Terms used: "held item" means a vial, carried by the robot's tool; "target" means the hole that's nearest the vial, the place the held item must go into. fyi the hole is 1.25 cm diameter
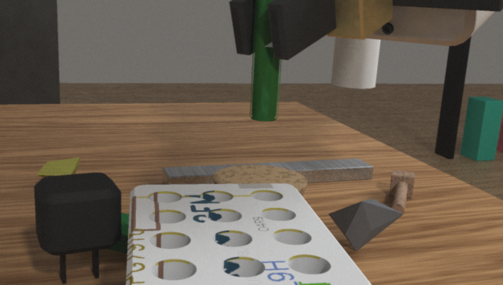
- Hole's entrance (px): x=266, y=195
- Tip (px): x=263, y=118
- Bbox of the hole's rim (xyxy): [250, 190, 282, 201]
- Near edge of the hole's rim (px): x=266, y=201
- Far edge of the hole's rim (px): x=266, y=190
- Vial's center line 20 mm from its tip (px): x=266, y=64
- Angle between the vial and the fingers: 72°
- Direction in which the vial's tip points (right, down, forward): [-0.05, 0.97, 0.25]
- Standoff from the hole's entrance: 30 mm
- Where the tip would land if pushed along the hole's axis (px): x=259, y=194
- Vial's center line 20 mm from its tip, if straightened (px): x=266, y=64

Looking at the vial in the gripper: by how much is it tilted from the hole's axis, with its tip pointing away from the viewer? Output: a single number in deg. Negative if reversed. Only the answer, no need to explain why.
0

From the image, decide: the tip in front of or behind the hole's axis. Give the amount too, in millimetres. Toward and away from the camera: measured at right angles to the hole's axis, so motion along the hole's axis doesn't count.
1 mm behind
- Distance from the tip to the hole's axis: 3 mm
